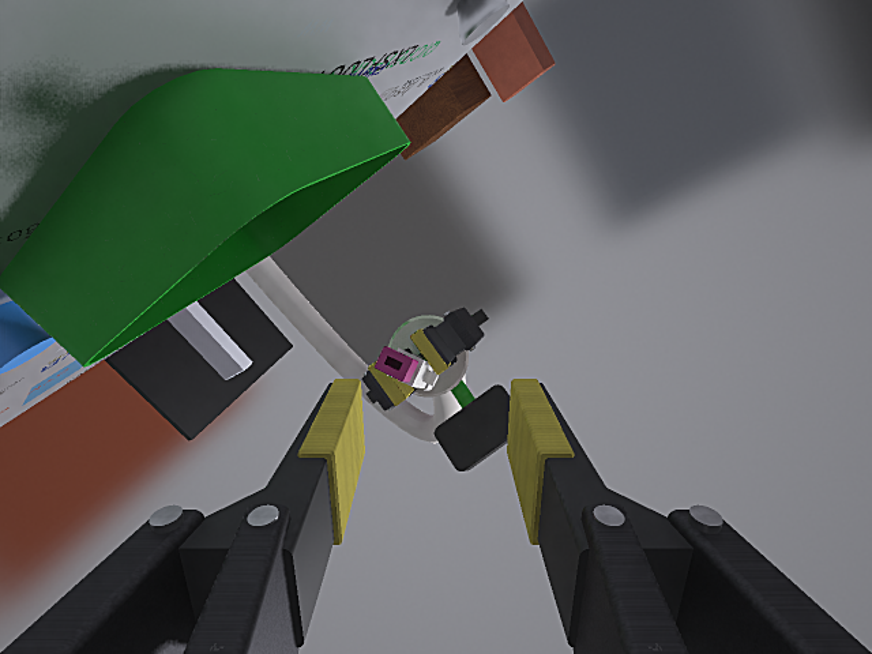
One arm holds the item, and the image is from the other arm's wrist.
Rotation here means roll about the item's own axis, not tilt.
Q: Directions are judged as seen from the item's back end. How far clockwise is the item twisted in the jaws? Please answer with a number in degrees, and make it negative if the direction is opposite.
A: 29

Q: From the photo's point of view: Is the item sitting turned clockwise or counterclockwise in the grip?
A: Counterclockwise

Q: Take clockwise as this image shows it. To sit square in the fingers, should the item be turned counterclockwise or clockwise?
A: Clockwise

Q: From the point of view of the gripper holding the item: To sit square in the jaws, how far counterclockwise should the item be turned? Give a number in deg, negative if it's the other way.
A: 29
